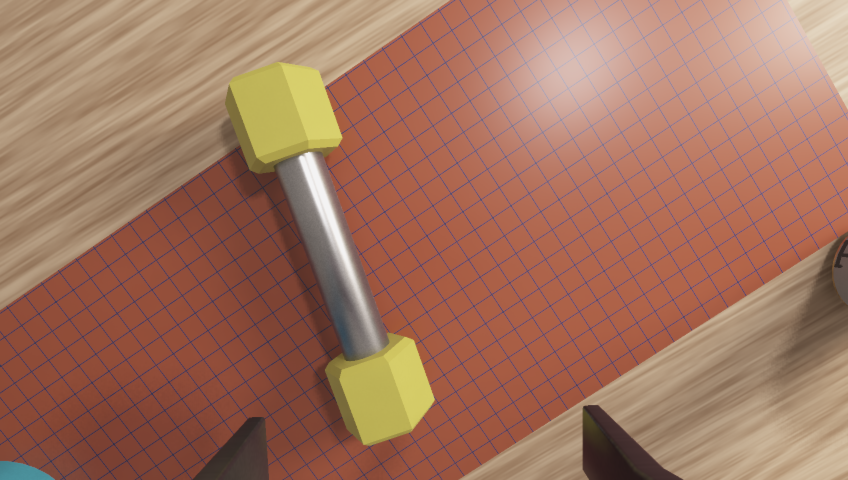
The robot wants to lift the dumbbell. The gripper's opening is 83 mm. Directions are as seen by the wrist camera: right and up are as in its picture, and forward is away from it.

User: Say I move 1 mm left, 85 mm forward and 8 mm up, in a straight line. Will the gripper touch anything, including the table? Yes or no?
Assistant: No

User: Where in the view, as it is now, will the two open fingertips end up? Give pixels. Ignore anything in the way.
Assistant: [332, 342] and [511, 336]
